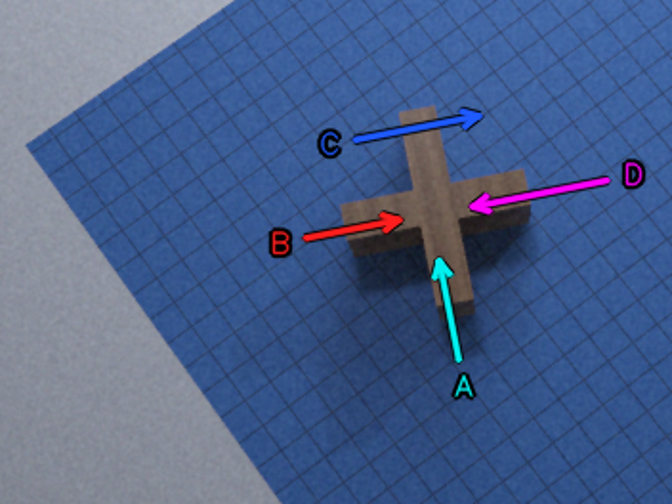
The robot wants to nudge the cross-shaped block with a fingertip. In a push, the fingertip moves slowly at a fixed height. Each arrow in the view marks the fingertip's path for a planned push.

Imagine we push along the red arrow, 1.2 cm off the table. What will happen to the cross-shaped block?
It slides along with almost no turn.

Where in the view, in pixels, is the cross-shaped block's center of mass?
(437, 214)

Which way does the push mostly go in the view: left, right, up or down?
right

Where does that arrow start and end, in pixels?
From (306, 238) to (399, 219)
